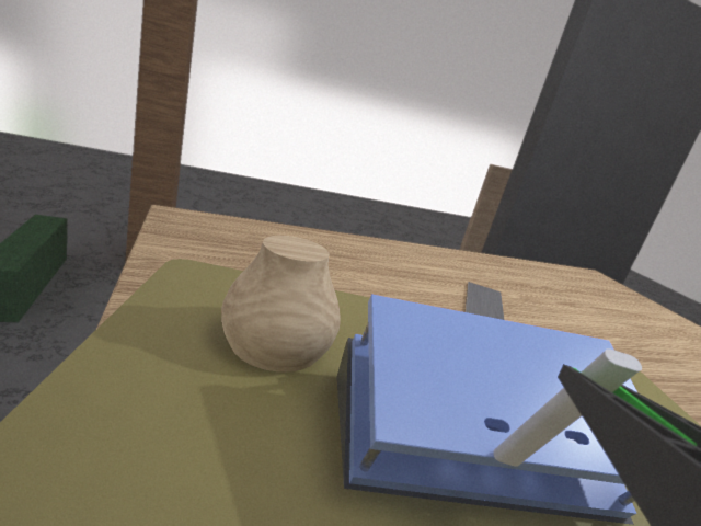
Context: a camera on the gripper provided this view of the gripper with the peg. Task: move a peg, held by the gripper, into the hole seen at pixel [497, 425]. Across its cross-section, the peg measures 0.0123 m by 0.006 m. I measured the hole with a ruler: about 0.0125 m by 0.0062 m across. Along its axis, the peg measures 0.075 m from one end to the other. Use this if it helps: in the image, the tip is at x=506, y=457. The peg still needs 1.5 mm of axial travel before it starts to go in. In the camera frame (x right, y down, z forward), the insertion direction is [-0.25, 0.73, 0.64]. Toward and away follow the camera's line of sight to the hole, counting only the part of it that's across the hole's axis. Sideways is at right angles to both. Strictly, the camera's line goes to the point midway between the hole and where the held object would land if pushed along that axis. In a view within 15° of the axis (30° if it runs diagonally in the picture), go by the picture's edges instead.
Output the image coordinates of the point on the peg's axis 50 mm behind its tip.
x=575, y=399

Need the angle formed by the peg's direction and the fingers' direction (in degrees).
58°

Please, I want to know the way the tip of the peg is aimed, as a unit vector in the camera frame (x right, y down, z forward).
[-0.25, 0.71, 0.66]

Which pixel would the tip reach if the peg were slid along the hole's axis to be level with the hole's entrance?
x=504, y=458

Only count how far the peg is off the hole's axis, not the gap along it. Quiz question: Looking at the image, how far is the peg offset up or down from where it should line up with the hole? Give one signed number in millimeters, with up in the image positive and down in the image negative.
-12 mm

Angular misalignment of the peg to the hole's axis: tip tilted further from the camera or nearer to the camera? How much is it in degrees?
further, 1°

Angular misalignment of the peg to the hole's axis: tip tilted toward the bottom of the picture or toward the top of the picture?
up

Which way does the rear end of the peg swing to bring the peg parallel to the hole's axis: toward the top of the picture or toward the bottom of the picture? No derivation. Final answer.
up

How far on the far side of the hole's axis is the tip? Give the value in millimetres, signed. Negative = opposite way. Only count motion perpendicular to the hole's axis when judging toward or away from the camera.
-11

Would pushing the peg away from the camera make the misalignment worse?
No

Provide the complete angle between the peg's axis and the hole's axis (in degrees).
2°
